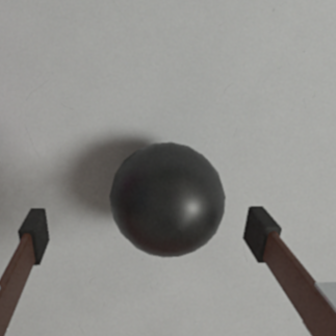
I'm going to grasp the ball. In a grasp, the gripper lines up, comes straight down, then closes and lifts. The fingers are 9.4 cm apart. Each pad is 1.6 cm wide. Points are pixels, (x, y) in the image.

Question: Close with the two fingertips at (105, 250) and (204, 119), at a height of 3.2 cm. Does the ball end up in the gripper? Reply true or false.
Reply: true
